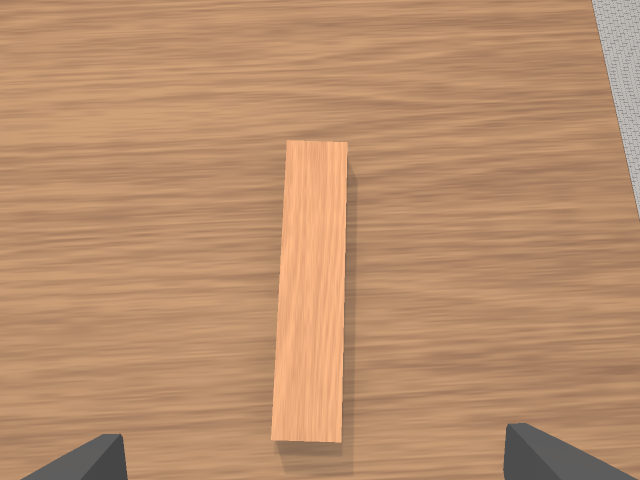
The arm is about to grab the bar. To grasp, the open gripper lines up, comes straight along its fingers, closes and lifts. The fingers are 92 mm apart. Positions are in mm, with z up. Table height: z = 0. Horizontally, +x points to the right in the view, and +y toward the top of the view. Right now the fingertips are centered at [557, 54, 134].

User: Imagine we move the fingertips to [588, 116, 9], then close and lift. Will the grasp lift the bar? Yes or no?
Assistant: No

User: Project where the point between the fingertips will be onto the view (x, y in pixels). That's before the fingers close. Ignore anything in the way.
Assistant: [374, 277]

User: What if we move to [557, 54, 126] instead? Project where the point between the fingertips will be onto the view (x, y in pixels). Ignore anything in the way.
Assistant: [316, 447]
